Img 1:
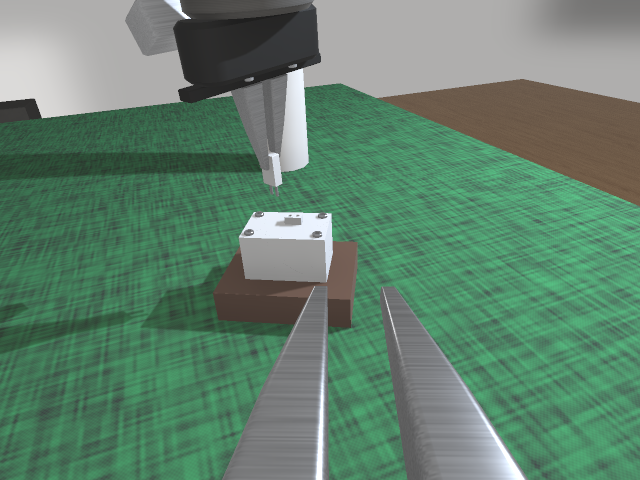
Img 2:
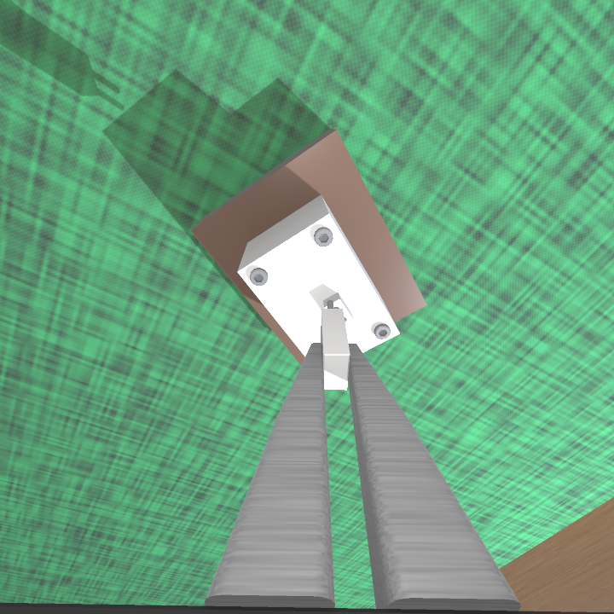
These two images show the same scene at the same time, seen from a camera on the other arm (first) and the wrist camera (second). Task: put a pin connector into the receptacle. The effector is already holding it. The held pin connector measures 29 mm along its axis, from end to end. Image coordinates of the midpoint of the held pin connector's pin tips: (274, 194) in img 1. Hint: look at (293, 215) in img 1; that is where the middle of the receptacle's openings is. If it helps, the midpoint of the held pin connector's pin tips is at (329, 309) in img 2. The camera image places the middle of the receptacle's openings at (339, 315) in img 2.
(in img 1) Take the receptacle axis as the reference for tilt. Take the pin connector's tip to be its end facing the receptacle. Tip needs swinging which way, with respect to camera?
Toward the camera.
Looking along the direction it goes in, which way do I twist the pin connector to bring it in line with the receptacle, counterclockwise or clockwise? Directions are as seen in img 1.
Twist it 32° counterclockwise.
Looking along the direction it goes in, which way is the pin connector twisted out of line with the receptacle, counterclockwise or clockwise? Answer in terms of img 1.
It's twisted 32° clockwise out of line.
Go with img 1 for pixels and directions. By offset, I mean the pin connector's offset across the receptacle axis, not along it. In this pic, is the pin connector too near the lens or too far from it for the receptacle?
Too far
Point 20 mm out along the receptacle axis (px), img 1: (291, 188)
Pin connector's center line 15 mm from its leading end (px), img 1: (271, 174)
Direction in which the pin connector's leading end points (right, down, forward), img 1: [0.06, 0.83, 0.55]
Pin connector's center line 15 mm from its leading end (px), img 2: (332, 338)
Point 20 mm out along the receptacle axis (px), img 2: (347, 347)
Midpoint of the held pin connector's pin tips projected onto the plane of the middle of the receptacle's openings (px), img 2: (325, 289)
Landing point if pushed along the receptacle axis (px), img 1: (276, 214)
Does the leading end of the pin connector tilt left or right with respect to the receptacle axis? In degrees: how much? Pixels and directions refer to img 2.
3° right
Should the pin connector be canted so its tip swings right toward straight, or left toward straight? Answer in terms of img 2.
Left
